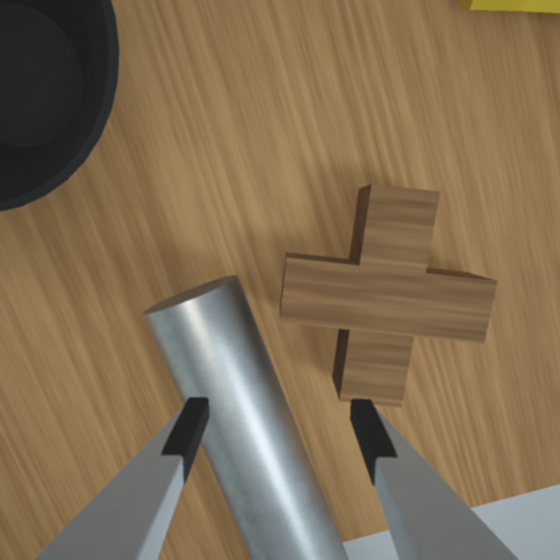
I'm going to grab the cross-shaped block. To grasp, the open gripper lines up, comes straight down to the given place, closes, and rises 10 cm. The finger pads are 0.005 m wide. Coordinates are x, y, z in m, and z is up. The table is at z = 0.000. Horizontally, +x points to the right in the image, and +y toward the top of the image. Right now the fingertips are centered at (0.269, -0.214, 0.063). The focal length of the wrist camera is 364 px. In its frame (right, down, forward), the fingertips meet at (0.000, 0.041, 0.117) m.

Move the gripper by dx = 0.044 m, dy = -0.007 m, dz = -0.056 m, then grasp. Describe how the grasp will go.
It's held firmly, and lifts cleanly.

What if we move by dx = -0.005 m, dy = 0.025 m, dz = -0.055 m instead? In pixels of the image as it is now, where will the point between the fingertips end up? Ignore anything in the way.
(270, 295)

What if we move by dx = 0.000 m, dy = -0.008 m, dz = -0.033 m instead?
(280, 385)
